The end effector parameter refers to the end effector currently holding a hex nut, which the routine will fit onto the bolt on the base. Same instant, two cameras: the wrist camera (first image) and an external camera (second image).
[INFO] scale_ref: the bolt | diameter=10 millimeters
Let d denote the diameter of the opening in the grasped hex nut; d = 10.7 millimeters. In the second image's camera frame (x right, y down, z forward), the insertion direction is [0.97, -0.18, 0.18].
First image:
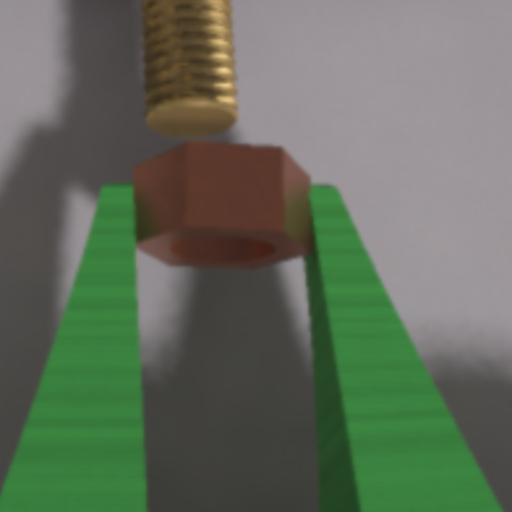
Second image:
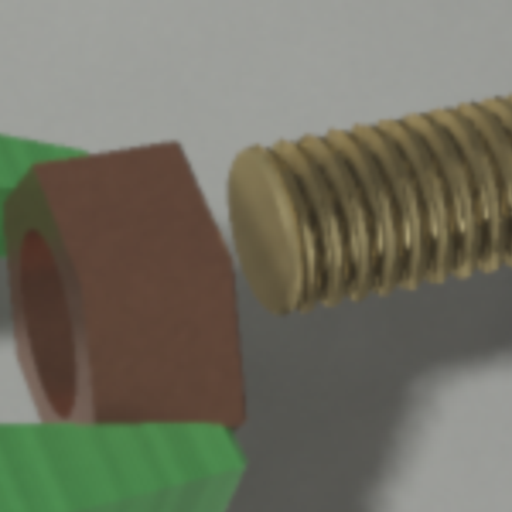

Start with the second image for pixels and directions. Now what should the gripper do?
Swing the hex nut's back end 2° down in the image, pivoting on its leading end. Shift the hex nut 2.8 mm up in the image and 1.5 mm away from the camera. Then push it straight on.
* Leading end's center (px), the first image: [223, 169]
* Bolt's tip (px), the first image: [192, 122]
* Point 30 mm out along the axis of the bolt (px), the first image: [201, 416]
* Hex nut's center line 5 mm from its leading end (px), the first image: [222, 216]
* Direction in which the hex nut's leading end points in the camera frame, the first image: [0.05, -0.96, 0.27]
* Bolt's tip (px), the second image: [257, 233]
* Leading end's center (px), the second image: [194, 298]
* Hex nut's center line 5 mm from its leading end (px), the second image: [108, 313]
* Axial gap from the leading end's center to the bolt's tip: 4.9 mm
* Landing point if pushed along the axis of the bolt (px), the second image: [277, 280]
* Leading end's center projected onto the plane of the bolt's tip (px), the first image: [220, 124]
